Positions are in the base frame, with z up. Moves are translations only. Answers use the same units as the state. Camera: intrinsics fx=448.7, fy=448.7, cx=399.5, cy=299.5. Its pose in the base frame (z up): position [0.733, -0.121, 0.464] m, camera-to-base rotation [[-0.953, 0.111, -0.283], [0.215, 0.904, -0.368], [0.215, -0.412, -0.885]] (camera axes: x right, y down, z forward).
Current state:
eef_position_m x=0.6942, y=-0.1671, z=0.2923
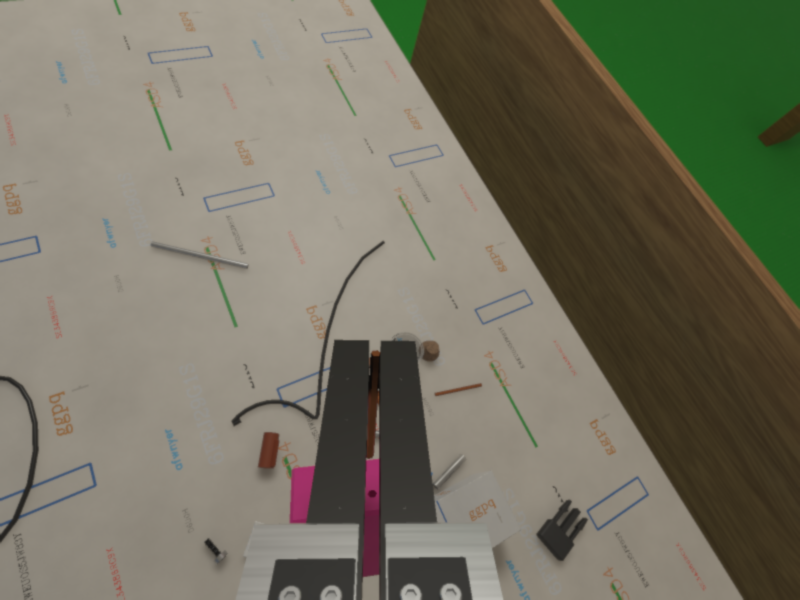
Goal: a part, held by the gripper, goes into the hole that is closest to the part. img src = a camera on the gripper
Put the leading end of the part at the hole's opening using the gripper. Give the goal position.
x=0.6925, y=-0.1517, z=0.2715

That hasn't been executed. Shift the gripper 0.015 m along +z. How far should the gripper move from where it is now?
x=0.0000, y=0.0000, z=0.0150
